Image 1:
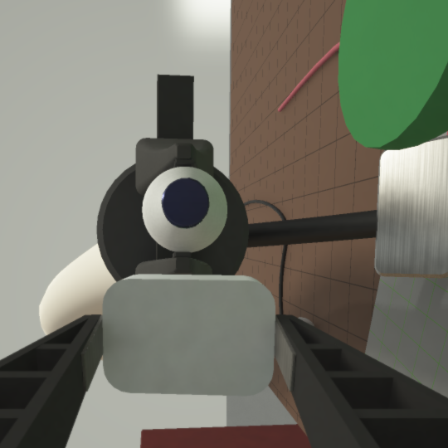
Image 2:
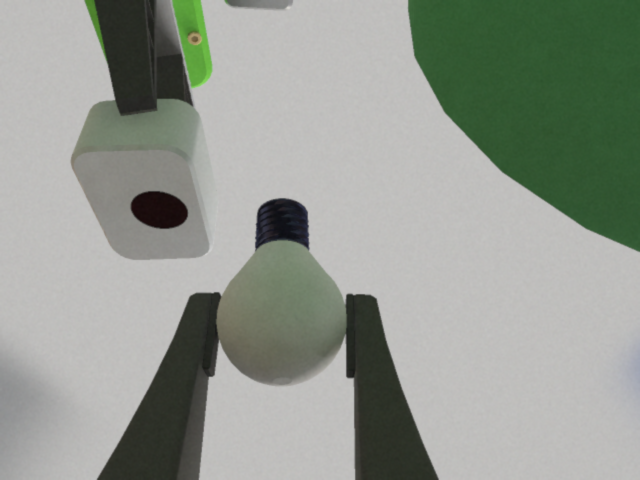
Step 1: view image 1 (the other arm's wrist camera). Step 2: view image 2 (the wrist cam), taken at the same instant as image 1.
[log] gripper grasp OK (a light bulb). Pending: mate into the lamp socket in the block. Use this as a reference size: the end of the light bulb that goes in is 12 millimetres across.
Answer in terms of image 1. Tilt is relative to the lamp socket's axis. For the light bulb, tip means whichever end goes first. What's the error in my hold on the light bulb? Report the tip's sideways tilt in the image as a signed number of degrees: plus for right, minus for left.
3.7°
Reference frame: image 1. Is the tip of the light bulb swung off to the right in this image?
Yes.
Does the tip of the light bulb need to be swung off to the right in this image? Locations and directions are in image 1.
No.
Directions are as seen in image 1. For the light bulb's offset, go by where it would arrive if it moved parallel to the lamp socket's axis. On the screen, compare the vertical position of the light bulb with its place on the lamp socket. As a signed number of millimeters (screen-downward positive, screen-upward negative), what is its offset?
-27.4 mm
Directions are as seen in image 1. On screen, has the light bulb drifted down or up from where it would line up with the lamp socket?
Up
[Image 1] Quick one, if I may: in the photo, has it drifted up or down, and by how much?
Up, 27.4 mm
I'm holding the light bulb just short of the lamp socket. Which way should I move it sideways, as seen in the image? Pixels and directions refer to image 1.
Right.
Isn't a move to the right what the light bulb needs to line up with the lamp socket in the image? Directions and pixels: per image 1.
Yes
